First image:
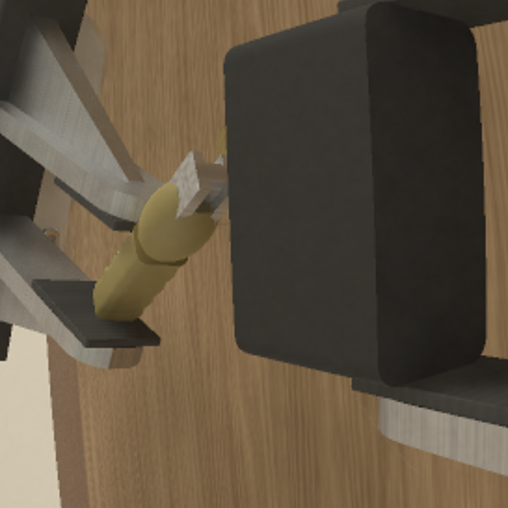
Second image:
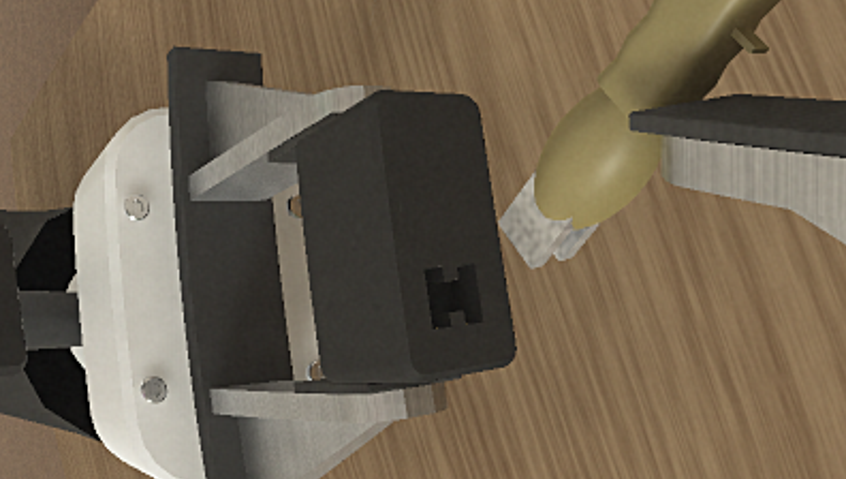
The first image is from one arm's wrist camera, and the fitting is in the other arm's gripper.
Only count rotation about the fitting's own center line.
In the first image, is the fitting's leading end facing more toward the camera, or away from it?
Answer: toward
